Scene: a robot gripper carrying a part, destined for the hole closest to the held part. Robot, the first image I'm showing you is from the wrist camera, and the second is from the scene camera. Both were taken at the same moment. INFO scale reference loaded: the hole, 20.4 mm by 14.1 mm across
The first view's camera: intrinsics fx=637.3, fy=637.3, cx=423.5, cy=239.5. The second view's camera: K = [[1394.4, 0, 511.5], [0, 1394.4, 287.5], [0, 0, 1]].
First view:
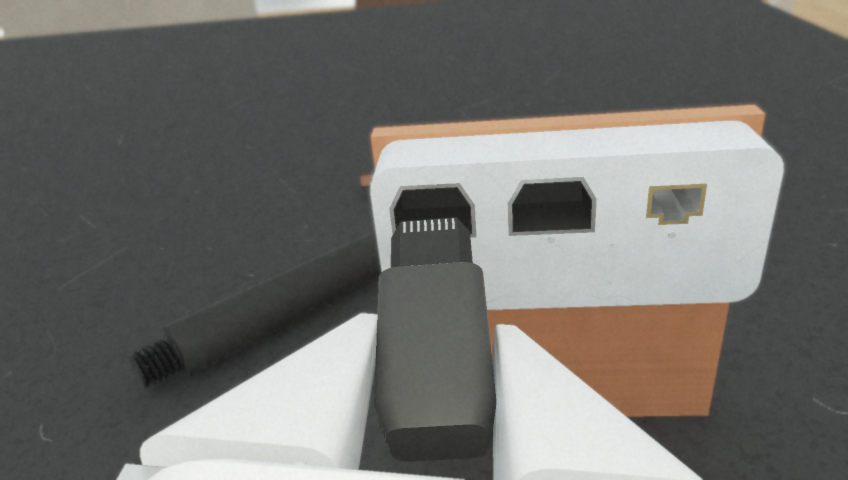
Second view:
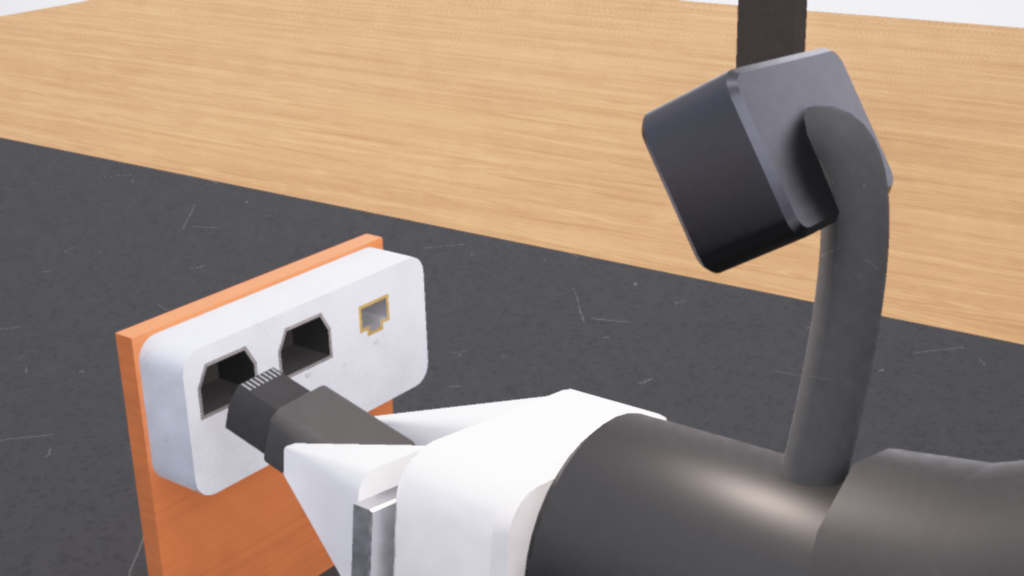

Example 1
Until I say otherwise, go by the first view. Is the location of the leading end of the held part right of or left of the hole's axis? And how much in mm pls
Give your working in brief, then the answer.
Tip at (430, 237), hole at (432, 212)
Gap along the axis ≈ 9.8 mm
Pushed straight in, it lands at (432, 218)
Its miss has a component of 1.4 px right
Scale that way ≈ 3.77 px/mm
Offset = 1.4 / 3.77 = 0.4 mm
Answer: right, 0.4 mm
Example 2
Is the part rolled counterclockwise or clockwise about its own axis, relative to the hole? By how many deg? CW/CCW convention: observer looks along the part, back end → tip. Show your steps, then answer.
Across its tip, its midline runs from (391, 240) to (470, 234)
Matched to the hole, that would run from (391, 240) to (470, 234)
So it's rolled about 0°
Answer: 0°
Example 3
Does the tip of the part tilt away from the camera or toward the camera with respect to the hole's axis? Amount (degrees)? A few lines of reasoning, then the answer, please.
If it were straight, the part would be seen about 31° from end-on
It's seen about 48° from end-on
Its back end leans 48 - 31 = 17° away from the camera, so its tip points toward the camera
Answer: toward, 17°
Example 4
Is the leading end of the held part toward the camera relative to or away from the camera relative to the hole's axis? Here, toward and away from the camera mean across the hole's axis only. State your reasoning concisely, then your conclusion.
The first view: tip at (430, 237), hole at (432, 212)
The second view: tip at (252, 394), hole at (228, 380)
Let g be the gap along the axis, d the offset away from the first view's camera, and s the offset to the right in the first view
s ≈ 0.4 mm
In the first view it looks 6.3 mm out along the axis: 0.47 g + 0.88 d = 6.3
In the second view it looks 7.7 mm out along the axis: 0.71 g + 0.28 d + 0.64 s = 7.7
Solving: g = 9.7 mm, d = 2.0 mm
Answer: away
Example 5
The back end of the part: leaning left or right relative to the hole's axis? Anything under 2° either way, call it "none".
right
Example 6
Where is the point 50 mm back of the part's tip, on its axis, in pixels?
(437, 422)
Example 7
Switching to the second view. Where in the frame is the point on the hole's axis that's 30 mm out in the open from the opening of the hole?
(302, 405)
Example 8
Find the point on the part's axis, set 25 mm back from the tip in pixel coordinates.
(318, 438)
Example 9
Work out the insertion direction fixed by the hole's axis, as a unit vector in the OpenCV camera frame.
[-0.80, -0.19, 0.57]
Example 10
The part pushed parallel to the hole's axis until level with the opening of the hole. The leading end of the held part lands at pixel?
(228, 386)
